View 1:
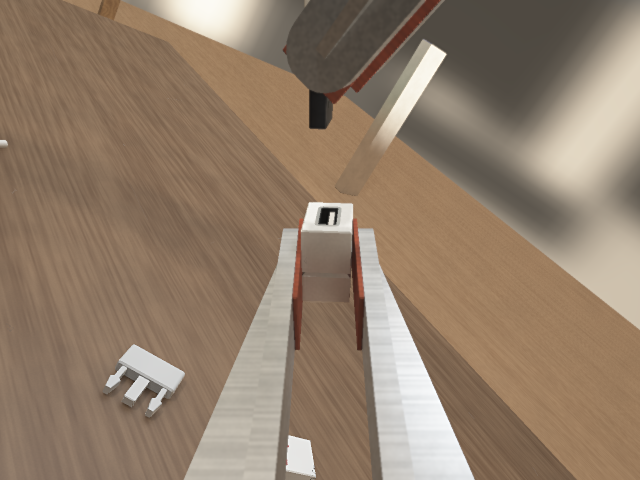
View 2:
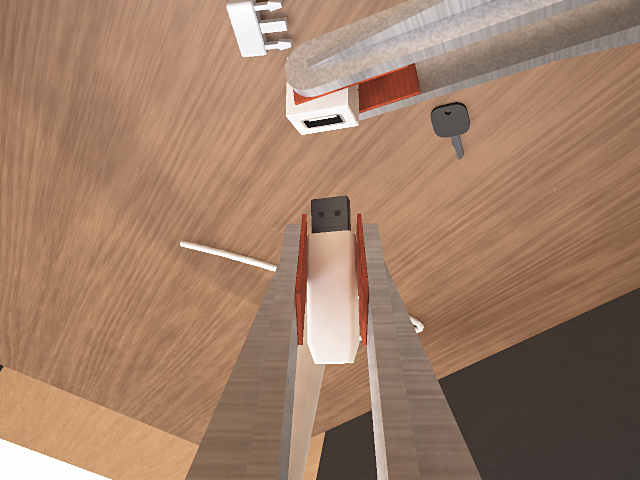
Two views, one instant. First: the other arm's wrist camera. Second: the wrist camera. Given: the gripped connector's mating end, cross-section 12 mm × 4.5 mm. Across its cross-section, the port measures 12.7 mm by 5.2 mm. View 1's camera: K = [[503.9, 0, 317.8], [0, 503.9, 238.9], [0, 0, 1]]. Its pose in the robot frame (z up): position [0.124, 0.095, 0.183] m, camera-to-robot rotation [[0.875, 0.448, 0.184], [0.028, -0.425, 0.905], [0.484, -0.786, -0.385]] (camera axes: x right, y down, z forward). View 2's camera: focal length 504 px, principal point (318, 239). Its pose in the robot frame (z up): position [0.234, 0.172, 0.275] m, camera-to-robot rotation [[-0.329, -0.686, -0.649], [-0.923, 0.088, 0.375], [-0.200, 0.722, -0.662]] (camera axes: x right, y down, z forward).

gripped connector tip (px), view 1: (321, 123)
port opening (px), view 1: (328, 216)
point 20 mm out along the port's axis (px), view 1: (329, 148)
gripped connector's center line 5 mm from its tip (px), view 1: (321, 104)
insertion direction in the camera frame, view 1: [0.00, 0.90, 0.44]
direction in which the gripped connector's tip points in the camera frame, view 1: [-0.02, 0.89, 0.46]
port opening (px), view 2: (323, 121)
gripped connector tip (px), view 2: (330, 199)
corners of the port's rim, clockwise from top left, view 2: (302, 121), (338, 114), (343, 122), (308, 128)
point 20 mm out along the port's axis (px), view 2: (323, 177)
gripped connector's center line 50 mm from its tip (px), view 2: (333, 358)
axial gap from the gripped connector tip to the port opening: 27.4 mm
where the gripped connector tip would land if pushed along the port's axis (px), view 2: (330, 123)
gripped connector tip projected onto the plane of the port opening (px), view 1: (321, 218)
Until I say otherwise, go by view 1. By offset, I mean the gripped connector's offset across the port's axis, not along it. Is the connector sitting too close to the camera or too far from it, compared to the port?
Too close
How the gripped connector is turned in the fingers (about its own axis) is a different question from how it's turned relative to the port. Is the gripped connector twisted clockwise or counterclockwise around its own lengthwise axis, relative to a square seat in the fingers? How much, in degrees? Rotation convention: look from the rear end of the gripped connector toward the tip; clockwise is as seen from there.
counterclockwise, 13 degrees
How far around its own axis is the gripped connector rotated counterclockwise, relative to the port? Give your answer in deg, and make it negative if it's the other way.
-5
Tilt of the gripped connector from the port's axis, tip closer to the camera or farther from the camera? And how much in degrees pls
farther, 2 degrees
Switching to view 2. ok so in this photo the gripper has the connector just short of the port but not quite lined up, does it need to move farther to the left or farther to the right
farther to the left
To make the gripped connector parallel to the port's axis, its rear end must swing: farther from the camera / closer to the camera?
farther
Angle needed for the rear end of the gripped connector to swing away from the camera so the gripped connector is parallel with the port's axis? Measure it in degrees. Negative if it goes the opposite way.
2
